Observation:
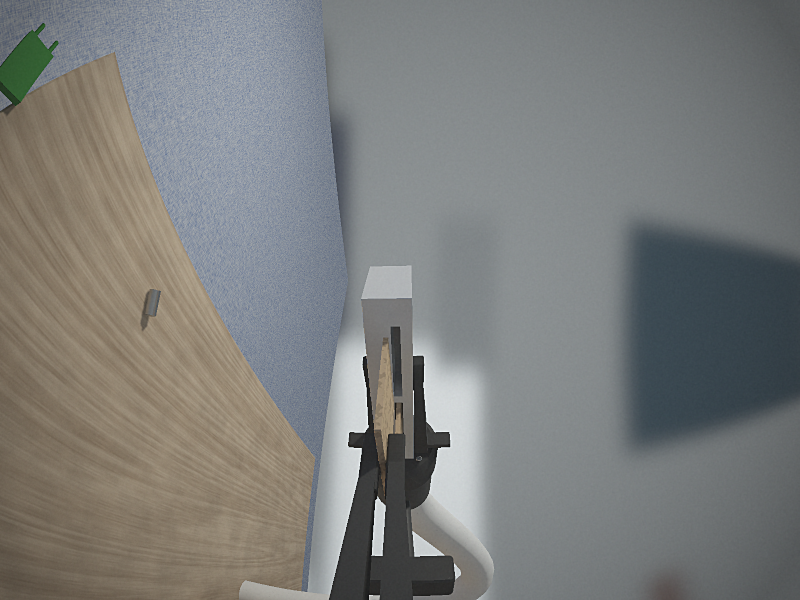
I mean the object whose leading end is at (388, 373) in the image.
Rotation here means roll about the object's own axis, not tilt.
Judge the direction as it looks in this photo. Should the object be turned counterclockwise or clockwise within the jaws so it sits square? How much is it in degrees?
clockwise, 3°
